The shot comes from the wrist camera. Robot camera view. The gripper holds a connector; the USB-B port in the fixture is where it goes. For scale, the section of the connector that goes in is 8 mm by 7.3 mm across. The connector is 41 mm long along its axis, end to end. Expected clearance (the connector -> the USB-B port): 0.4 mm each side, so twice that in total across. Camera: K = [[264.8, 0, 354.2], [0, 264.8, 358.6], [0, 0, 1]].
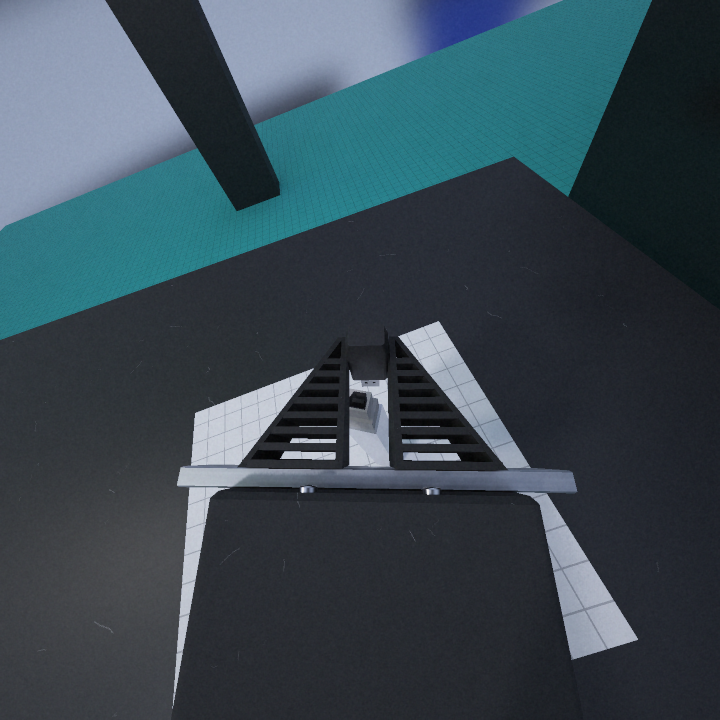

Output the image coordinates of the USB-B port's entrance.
x=357, y=400
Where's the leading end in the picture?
x=370, y=379
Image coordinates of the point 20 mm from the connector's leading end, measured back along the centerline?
x=368, y=361
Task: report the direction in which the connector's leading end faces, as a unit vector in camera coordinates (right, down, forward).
[0.09, 0.42, 0.90]
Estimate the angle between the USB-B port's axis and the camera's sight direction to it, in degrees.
22.6 deg
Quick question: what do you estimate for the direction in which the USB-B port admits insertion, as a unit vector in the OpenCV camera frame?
[0.15, 0.50, 0.86]
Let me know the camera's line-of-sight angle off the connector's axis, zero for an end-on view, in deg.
20.8 deg
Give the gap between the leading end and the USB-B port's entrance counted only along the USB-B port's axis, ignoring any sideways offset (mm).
18.1 mm
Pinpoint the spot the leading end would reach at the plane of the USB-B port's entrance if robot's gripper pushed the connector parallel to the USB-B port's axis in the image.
x=373, y=394
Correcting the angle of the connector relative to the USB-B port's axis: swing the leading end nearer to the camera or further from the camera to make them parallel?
nearer
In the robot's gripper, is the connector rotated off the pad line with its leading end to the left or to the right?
right
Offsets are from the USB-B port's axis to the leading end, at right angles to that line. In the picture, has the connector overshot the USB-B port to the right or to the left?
It has overshot to the right.
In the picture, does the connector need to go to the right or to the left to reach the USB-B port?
It needs to go to the left.
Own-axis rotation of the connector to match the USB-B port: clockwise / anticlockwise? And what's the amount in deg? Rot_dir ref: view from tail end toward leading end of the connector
clockwise, 12.5 deg
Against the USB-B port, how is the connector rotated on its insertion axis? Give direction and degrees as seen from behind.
Anticlockwise 12.5°
